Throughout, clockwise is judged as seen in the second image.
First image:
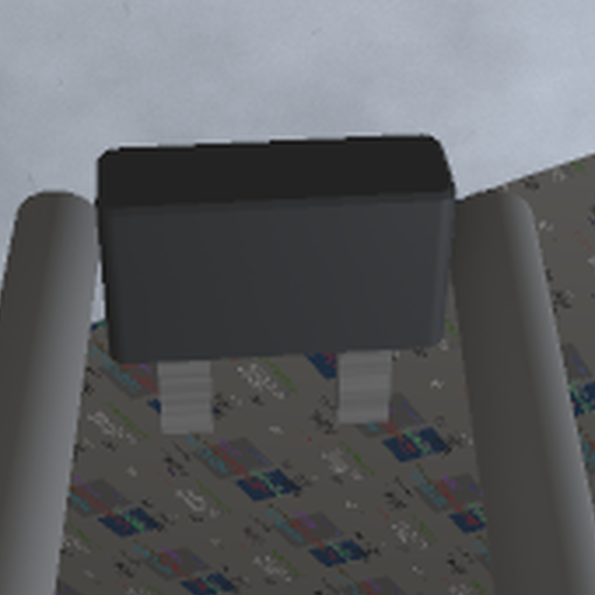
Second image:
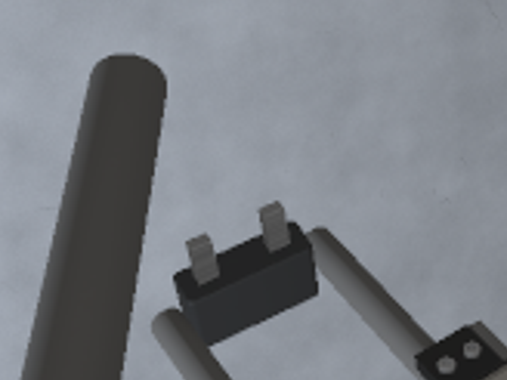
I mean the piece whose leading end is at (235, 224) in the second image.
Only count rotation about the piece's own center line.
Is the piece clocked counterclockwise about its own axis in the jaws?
no
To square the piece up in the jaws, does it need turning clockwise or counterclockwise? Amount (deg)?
counterclockwise, 5°
